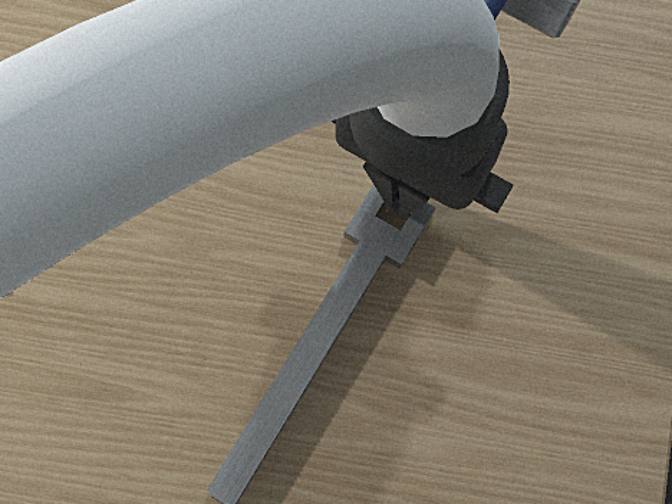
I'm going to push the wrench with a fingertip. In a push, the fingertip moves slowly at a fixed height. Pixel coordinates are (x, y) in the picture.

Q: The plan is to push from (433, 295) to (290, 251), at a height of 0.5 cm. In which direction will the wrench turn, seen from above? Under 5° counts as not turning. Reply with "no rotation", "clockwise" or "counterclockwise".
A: counterclockwise
